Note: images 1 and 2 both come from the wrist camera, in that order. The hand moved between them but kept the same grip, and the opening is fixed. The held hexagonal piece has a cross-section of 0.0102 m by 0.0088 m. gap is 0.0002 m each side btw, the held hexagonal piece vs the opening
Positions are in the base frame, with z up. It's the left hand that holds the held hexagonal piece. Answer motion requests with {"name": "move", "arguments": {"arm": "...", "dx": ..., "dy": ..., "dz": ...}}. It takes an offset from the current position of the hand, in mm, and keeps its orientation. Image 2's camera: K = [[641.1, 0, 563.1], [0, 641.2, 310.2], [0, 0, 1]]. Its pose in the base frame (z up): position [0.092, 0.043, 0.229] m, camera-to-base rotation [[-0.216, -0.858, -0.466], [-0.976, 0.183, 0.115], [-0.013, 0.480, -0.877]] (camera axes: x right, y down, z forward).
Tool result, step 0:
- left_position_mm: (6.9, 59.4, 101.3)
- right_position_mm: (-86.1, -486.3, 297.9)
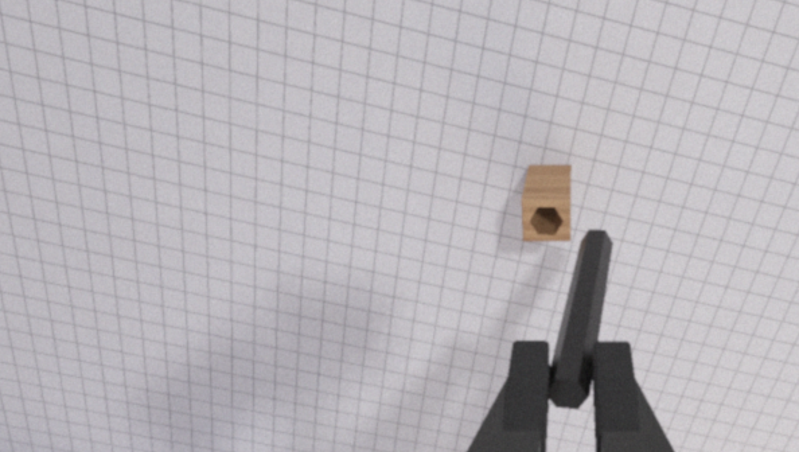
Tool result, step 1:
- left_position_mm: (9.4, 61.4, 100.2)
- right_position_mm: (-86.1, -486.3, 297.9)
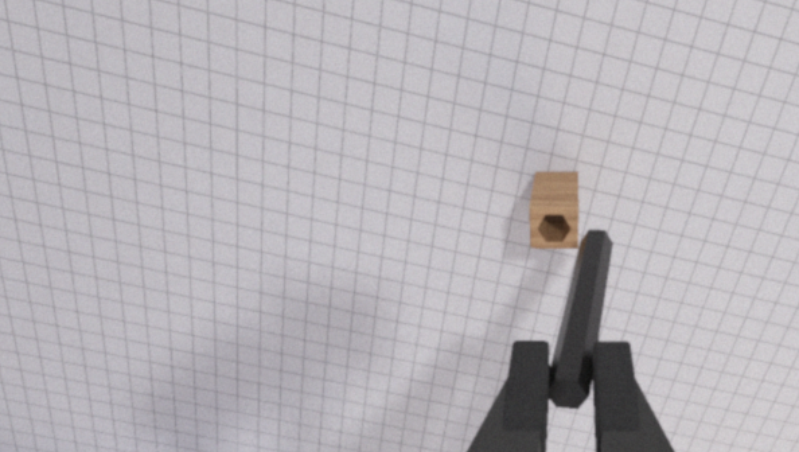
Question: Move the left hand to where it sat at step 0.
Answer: {"name": "move", "arguments": {"arm": "left", "dx": -2.5, "dy": -2.0, "dz": 1.1}}
